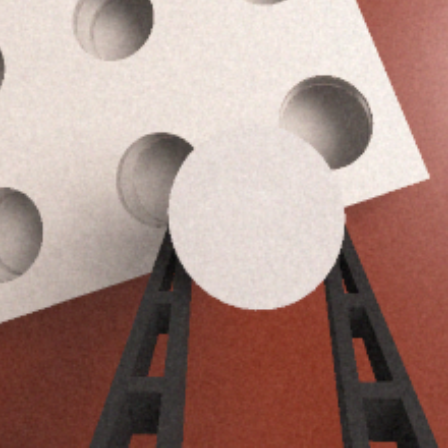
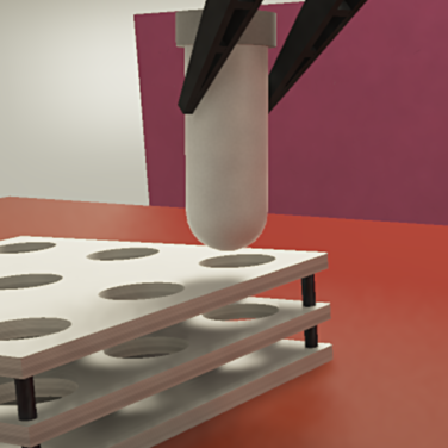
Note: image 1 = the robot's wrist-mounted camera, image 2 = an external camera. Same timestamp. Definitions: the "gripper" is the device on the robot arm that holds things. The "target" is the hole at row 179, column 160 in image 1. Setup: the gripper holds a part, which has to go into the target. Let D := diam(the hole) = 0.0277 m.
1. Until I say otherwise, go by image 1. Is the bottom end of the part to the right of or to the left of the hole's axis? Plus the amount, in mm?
right, 29.5 mm
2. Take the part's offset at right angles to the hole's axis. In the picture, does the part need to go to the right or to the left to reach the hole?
It needs to go to the left.
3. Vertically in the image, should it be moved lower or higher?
Higher
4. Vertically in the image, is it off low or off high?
Low
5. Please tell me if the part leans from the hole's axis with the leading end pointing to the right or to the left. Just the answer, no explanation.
left
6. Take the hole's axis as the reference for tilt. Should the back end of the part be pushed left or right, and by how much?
Left, 5.1°
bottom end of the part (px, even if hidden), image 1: (255, 205)
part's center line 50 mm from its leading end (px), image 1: (255, 209)
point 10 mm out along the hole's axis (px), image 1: (152, 178)
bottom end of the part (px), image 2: (227, 250)
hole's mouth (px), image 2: (141, 290)
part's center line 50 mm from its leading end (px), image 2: (226, 96)
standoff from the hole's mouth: 9.1 mm
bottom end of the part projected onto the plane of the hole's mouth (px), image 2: (229, 278)
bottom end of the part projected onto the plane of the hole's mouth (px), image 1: (258, 204)
